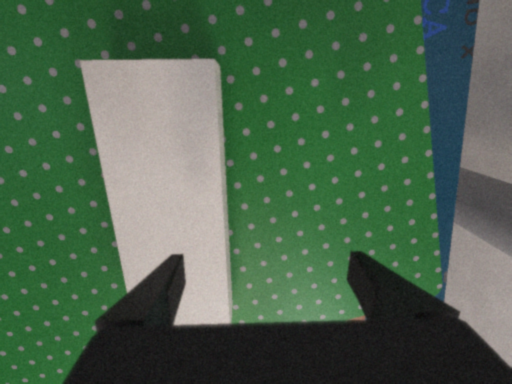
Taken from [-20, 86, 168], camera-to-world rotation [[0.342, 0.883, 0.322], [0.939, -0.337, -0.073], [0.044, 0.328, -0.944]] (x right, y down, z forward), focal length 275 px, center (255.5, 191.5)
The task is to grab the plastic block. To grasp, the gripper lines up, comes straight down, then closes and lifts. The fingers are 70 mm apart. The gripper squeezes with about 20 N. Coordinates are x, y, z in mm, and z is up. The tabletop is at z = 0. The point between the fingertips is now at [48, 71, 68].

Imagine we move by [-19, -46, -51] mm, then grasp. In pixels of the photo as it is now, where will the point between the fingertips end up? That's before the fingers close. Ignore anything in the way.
[176, 215]

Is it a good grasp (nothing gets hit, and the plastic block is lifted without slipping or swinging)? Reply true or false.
true
